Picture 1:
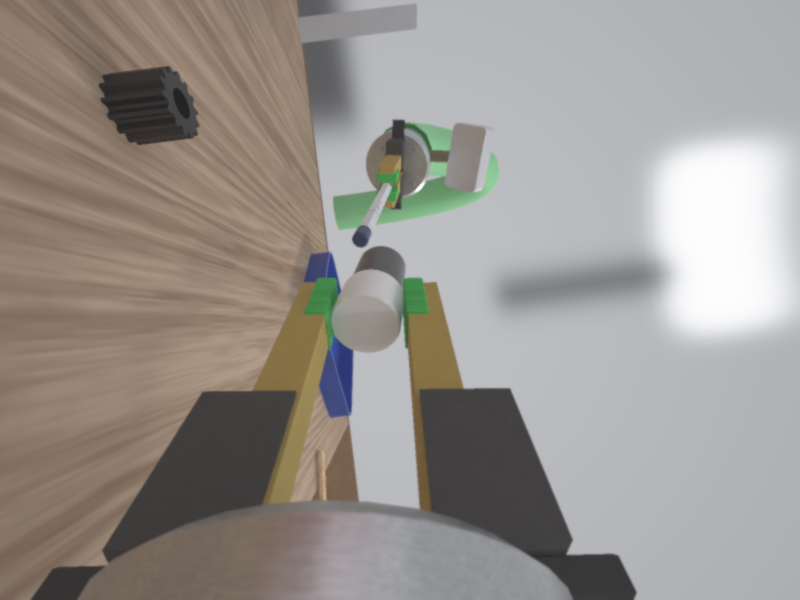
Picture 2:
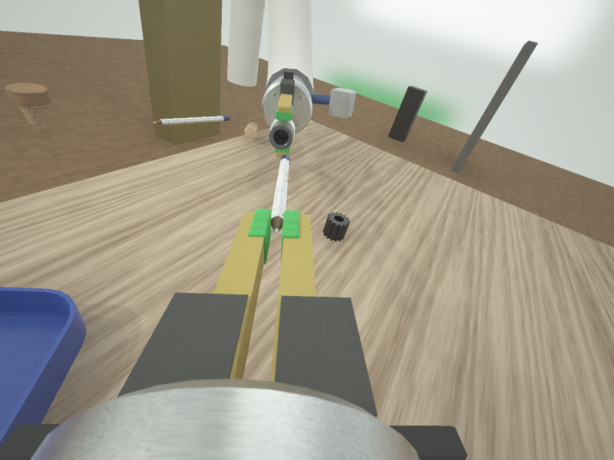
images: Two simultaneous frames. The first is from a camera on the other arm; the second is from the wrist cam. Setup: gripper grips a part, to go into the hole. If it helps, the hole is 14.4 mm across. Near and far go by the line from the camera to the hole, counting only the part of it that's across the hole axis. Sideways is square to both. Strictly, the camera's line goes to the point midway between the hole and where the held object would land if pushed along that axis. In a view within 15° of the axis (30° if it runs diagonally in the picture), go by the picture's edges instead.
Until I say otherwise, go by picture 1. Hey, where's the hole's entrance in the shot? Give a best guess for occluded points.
(382, 268)
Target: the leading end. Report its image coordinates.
(359, 240)
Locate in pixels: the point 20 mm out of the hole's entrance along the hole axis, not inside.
(386, 252)
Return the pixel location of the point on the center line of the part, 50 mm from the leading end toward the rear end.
(373, 212)
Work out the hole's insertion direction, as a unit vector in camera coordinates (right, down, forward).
[-0.08, 0.49, -0.87]
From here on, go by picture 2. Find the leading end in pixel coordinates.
(285, 158)
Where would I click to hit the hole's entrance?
(280, 137)
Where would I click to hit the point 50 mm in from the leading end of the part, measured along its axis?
(283, 177)
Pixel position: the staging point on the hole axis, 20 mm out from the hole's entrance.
(279, 142)
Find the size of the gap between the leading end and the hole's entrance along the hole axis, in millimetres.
20 mm
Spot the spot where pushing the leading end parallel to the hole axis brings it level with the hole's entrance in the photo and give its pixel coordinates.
(286, 153)
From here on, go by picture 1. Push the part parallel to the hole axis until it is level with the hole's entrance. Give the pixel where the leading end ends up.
(352, 255)
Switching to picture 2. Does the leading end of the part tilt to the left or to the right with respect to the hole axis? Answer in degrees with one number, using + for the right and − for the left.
0
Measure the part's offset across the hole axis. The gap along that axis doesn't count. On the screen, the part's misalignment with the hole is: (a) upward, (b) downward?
(b) downward
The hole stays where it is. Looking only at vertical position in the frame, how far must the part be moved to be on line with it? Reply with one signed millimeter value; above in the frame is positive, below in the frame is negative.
+14 mm
